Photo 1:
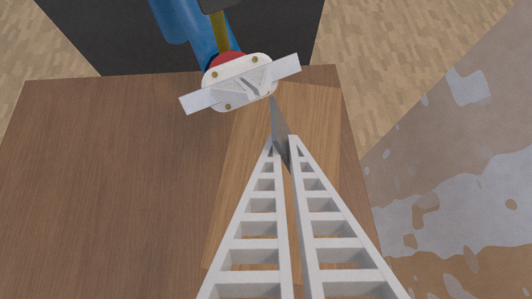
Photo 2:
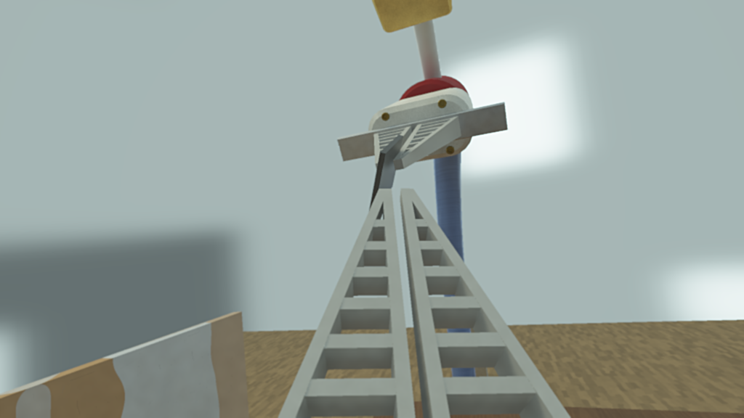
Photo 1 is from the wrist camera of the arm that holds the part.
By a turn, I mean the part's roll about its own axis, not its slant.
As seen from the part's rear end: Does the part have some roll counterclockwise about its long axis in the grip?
Yes
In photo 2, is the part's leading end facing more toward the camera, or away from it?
Toward
